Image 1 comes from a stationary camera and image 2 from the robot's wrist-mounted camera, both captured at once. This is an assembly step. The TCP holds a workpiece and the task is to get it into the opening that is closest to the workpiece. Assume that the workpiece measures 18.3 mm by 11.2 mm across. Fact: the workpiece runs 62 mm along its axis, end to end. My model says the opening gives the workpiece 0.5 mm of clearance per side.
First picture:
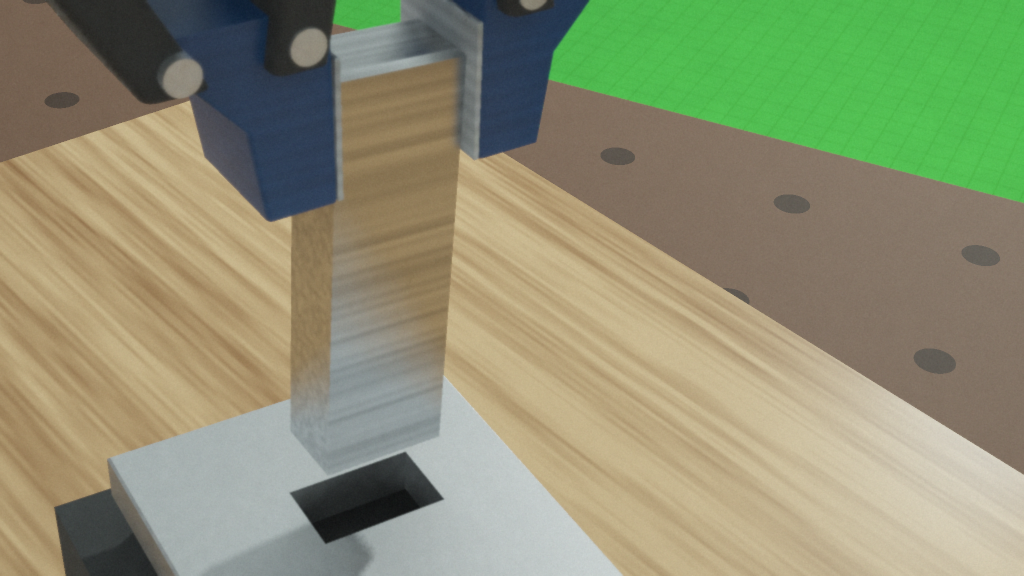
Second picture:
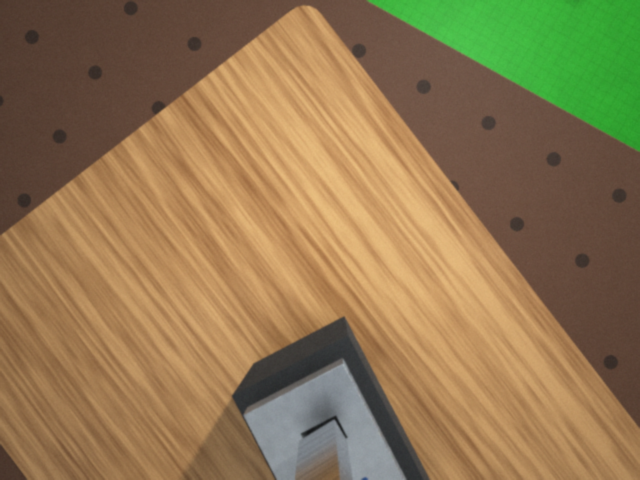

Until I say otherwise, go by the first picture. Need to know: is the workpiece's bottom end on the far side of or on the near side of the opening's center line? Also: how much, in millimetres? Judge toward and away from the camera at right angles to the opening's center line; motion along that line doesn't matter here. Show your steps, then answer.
The first picture: tip at (364, 438), opening at (367, 496)
The second picture: tip at (323, 439), opening at (324, 435)
Let g be the gap along the axis, d the offset away from the first picture's camera, and s the offset to the right in the first picture
s ≈ -0.2 mm
In the first picture it looks 8.3 mm out along the axis: 0.74 g + 0.68 d = 8.3
In the second picture it looks 1.6 mm out along the axis: 0.54 g - 0.84 d - 0.05 s = 1.6
Solving: g = 8.1 mm, d = 3.3 mm
=> Far side, 3.3 mm

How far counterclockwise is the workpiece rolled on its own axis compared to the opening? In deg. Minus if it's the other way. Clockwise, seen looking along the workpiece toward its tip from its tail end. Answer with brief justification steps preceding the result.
Across its tip, its midline runs from (313, 455) to (413, 421)
Matched to the opening, that would run from (312, 454) to (415, 422)
So it's rolled about 3° counterclockwise
=> 3

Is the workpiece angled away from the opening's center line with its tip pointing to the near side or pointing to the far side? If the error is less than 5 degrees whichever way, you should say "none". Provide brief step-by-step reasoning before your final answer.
Tip at (364, 438)
50 mm back along its center line: (376, 132)
If it were straight, that would be at (360, 136)
The difference has a component of 4.3 px to the far side
At about 3.9 px/mm, that's 4.3 / 3.9 = 1.1 mm
Its tail end leans asin(1.1 / 50) = 1° that way, so its tip points to the near side
=> none

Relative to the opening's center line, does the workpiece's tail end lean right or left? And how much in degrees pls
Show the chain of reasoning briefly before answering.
Tip at (364, 438)
50 mm back along its center line: (376, 132)
If it were straight, that would be at (360, 136)
The difference has a component of 16.5 px right
At about 7.91 px/mm, that's 16.5 / 7.91 = 2.1 mm
Its tail end leans asin(2.1 / 50) = 2° that way, so its tip points left
=> Right, 2 degrees

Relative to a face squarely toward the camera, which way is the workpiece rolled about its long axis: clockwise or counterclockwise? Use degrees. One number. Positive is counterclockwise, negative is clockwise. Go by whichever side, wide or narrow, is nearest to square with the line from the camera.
31
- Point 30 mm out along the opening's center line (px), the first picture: (364, 331)
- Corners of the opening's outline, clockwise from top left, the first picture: (289, 492), (405, 451), (444, 499), (325, 544)
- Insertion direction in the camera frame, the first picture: [-0.04, 0.82, 0.57]
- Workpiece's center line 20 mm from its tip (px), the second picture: (323, 472)
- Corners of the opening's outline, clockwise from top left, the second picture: (300, 433), (336, 415), (347, 437), (312, 456)
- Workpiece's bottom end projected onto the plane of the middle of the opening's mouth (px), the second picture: (323, 428)
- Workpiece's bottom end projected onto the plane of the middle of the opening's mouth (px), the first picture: (365, 480)

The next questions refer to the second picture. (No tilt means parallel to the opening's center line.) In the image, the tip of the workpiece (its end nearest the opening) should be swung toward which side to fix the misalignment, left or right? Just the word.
right

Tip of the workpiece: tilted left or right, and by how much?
Left by 2°
